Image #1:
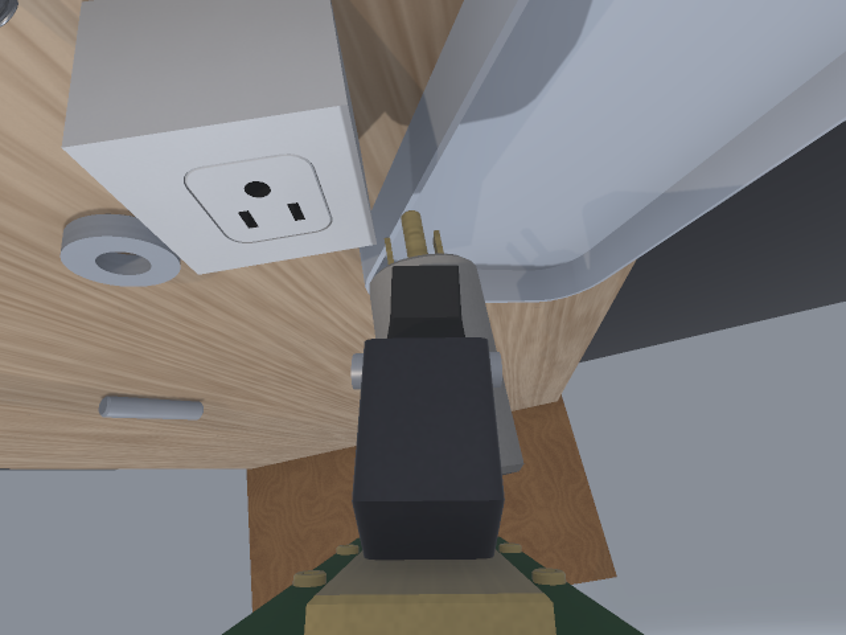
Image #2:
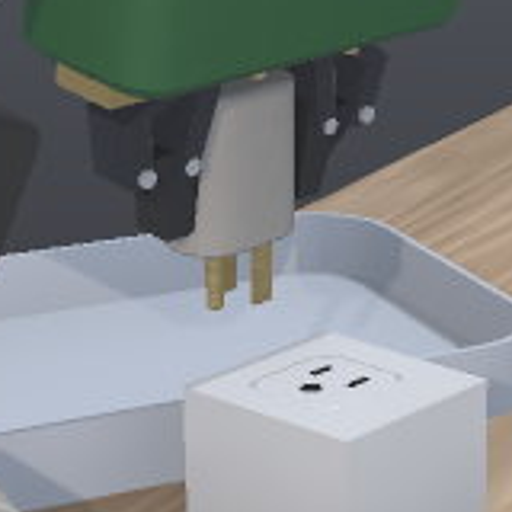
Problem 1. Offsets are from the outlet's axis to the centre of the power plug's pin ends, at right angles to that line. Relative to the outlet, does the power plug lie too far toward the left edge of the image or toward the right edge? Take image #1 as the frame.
It lies too far toward the right edge.
